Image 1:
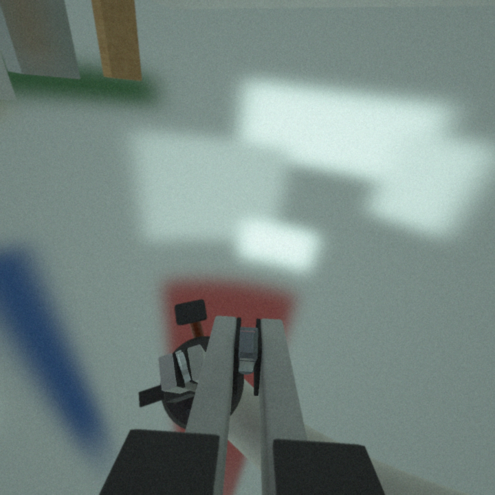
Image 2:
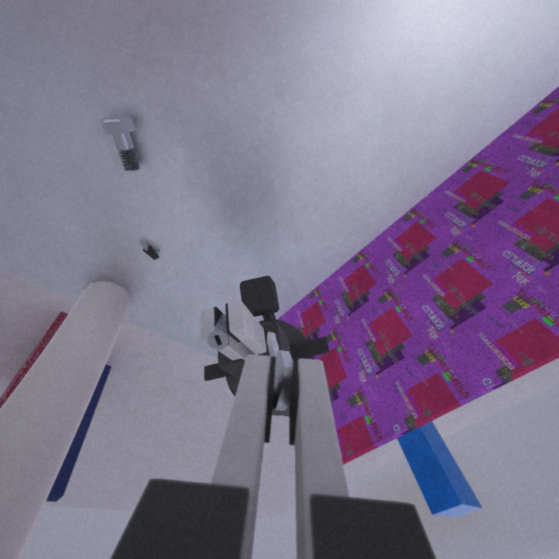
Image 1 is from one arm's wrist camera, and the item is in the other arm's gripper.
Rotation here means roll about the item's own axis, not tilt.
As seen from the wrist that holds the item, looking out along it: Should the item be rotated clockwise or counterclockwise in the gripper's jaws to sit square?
Counterclockwise
